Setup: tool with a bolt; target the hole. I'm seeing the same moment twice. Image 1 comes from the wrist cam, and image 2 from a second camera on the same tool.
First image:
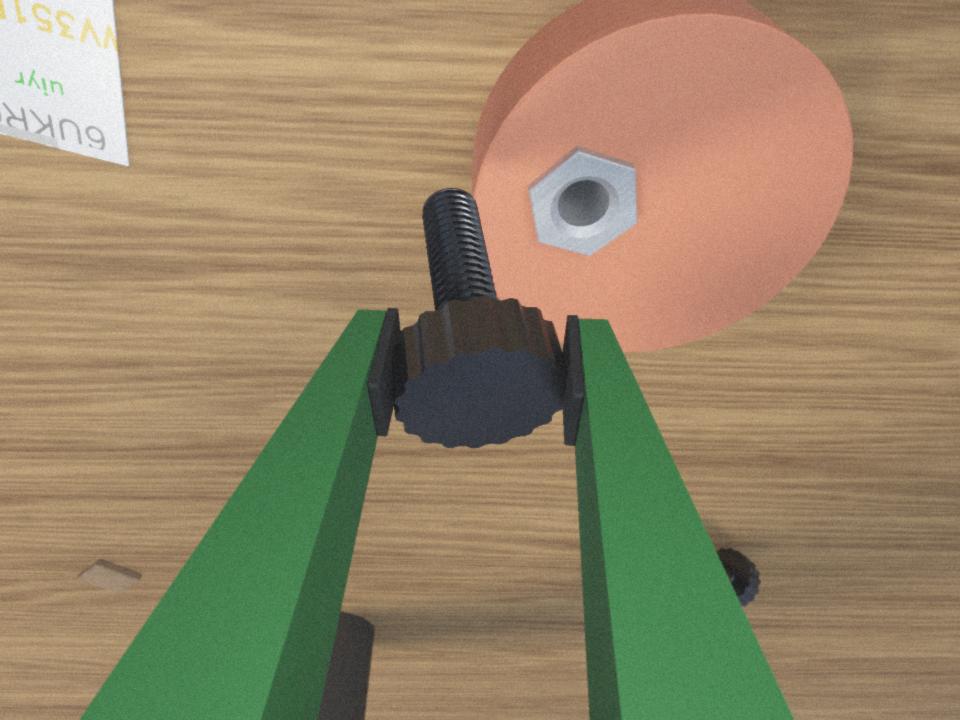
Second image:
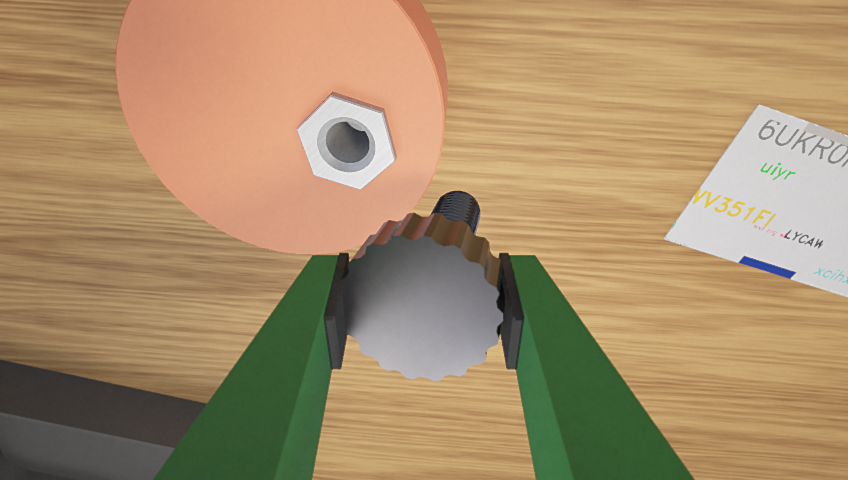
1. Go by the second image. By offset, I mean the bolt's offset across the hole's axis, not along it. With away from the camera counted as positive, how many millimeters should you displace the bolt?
-2 mm

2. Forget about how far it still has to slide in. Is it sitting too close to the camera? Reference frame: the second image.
No

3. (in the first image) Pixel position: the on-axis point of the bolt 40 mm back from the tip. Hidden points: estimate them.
(476, 360)

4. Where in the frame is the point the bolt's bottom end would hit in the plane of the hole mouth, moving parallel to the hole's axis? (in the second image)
(459, 180)

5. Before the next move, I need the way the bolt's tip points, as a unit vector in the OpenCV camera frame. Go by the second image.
[0.20, -0.39, 0.90]

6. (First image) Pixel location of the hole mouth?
(584, 208)

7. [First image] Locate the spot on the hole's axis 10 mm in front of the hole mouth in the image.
(590, 230)

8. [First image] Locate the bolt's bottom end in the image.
(449, 209)

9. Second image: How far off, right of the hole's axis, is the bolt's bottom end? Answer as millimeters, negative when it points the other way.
33

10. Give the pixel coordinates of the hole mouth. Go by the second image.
(346, 145)

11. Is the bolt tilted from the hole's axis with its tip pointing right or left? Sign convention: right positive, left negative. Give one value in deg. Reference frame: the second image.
10

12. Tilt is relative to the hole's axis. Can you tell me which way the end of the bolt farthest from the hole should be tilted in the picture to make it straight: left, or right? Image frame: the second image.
Right

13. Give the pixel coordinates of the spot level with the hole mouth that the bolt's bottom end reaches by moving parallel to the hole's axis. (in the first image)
(451, 171)

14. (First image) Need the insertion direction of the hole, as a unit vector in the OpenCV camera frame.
[-0.01, -0.69, 0.72]

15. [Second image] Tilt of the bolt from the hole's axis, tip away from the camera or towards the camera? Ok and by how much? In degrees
away, 7 degrees

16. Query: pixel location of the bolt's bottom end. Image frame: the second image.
(458, 211)
